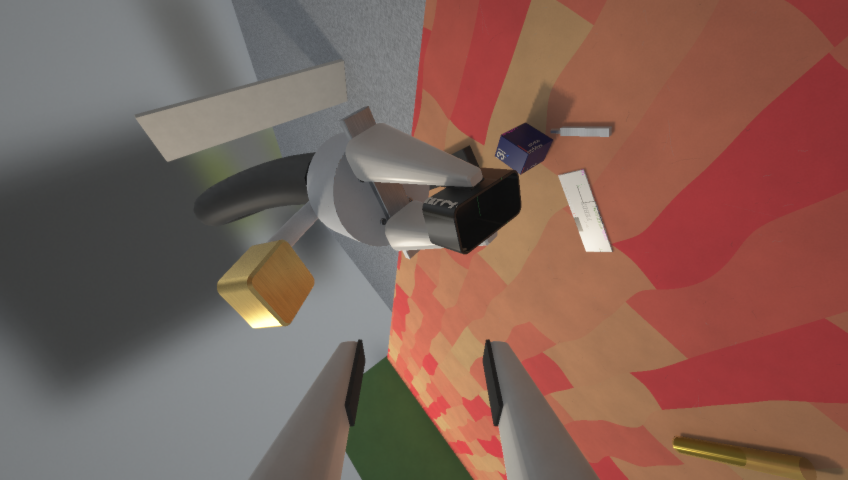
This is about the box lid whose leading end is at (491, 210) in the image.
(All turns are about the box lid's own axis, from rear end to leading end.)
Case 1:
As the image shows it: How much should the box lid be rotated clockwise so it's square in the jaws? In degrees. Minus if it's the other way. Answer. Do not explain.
-8
